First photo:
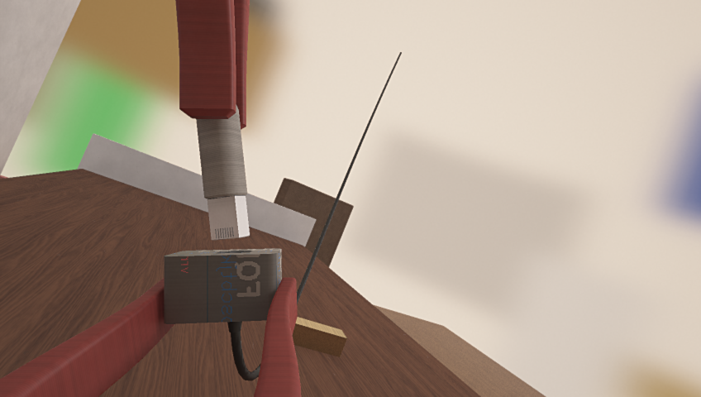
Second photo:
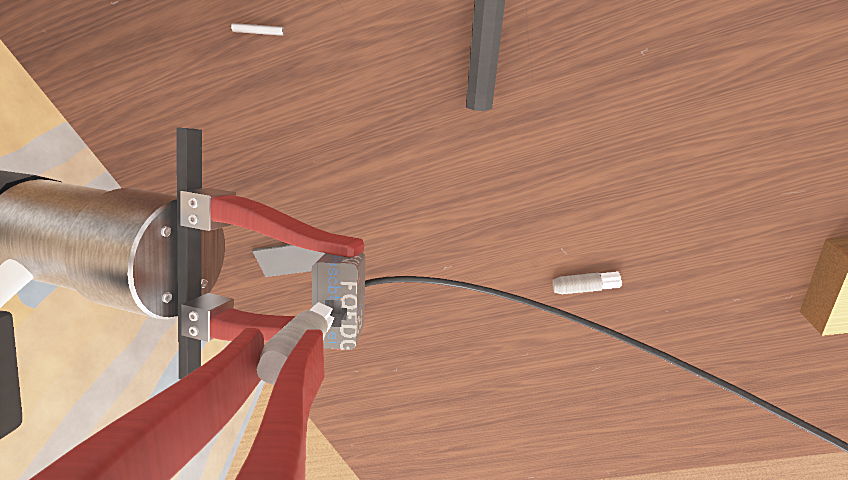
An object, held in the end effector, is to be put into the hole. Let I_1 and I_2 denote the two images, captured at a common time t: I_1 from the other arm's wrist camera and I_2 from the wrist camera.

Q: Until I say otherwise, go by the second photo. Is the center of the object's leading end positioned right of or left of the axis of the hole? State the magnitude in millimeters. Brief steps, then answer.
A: Tip at (320, 317), hole at (333, 313)
Gap along the axis ≈ 5.5 mm
Pushed straight in, it lands at (323, 312)
Its miss has a component of 9.9 px left
Scale that way ≈ 2.3 px/mm
Offset = 9.9 / 2.3 = 4.3 mm
So: left, 4.3 mm

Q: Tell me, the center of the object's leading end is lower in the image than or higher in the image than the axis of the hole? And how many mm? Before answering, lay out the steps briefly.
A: Tip at (320, 317), hole at (333, 313)
Gap along the axis ≈ 5.5 mm
Pushed straight in, it lands at (323, 312)
Its miss has a component of 1.0 px up in the image
Scale that way ≈ 2.19 px/mm
Offset = 1.0 / 2.19 = 0.5 mm
So: higher, 0.5 mm

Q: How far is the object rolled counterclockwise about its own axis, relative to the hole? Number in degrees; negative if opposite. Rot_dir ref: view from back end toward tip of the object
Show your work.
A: Across its tip, its midline runs from (310, 313) to (329, 321)
Matched to the hole, that would run from (309, 316) to (330, 317)
So it's rolled about 21° clockwise
So: -21

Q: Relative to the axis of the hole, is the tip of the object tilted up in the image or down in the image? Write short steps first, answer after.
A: Tip at (320, 317)
50 mm back along its center line: (277, 364)
If it were straight, that would be at (279, 379)
The difference has a component of 14.5 px up in the image
At about 3.0 px/mm, that's 14.5 / 3.0 = 4.8 mm
Its back end leans asin(4.8 / 50) = 6° that way, so its tip points down in the image
So: down
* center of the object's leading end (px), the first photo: (230, 238)
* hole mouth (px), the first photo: (234, 252)
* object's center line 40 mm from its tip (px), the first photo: (219, 128)
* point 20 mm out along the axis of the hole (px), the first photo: (234, 198)
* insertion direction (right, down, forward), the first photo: [0.02, 1.00, -0.04]
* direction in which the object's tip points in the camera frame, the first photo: [0.11, 0.99, -0.02]
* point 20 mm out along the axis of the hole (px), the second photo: (321, 332)
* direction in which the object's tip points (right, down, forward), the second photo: [0.03, -0.11, 0.99]
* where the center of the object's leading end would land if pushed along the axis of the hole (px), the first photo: (230, 253)

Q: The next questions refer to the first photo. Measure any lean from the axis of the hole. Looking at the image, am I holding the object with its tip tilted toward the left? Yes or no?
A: No
